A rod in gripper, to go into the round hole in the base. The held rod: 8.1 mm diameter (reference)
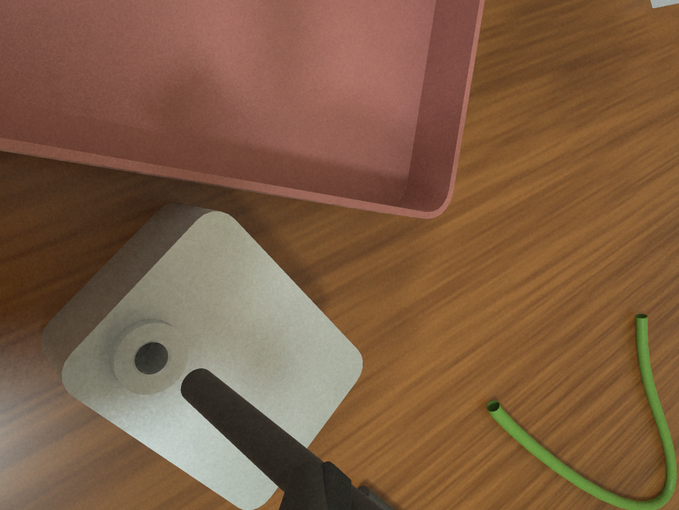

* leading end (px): (197,385)
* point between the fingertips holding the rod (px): (347,500)
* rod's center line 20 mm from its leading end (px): (240,422)
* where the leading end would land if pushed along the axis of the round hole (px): (166,357)
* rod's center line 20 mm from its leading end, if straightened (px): (234,417)
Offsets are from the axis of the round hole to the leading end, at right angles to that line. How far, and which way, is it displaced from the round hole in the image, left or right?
3.5 mm right
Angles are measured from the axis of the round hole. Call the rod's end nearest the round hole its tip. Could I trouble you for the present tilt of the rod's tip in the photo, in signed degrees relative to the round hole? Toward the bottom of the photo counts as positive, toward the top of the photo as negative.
-4°
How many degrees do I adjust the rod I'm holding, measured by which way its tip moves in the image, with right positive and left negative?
4°
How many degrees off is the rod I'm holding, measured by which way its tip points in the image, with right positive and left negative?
-4°
